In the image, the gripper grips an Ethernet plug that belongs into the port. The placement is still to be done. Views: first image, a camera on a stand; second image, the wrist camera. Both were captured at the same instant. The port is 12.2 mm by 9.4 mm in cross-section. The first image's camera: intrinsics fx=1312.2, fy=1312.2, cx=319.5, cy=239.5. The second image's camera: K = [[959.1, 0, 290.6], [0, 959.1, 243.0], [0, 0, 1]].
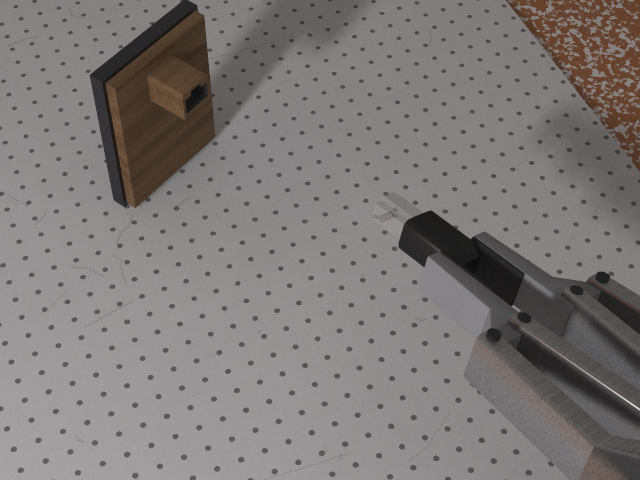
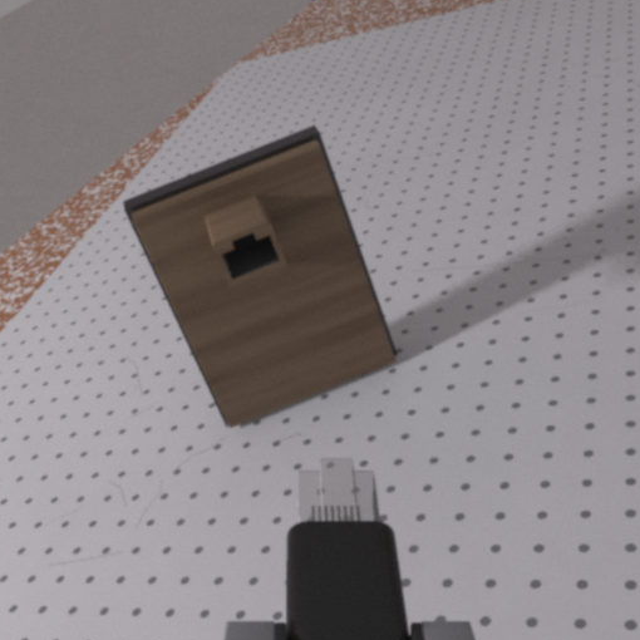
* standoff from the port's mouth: 87 mm
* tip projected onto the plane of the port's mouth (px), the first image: [198, 96]
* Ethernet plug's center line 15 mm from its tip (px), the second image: [340, 554]
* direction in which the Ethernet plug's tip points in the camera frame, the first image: [-0.67, -0.54, 0.51]
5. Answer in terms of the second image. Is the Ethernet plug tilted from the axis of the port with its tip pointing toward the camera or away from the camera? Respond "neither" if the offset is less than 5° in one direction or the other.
neither
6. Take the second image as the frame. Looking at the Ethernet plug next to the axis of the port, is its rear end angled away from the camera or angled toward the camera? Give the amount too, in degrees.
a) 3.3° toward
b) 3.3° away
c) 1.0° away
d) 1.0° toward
a
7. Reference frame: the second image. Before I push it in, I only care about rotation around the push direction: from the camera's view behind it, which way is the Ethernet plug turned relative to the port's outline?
Clockwise
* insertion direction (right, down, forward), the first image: [-0.79, -0.48, 0.38]
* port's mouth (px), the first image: [196, 98]
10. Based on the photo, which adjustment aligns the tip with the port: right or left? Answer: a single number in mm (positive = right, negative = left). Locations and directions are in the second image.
-1
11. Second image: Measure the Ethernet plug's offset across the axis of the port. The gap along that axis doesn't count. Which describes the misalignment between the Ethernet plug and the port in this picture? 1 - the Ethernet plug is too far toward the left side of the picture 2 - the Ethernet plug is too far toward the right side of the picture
2
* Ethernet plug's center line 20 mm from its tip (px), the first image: [424, 236]
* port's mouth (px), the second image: [250, 257]
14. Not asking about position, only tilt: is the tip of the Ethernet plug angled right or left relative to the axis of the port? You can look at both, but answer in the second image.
right
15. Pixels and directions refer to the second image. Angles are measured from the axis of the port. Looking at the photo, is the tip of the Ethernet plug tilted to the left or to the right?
To the right.
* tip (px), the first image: [384, 205]
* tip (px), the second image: [335, 487]
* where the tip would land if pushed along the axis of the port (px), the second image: [253, 255]
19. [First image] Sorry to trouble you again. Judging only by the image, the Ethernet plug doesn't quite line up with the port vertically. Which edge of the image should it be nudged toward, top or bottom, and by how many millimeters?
Bottom, 1 mm
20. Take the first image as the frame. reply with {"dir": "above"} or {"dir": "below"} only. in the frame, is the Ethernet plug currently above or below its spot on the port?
{"dir": "above"}
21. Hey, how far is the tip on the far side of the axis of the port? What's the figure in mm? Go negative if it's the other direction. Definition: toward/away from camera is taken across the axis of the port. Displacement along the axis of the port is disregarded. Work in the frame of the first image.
0
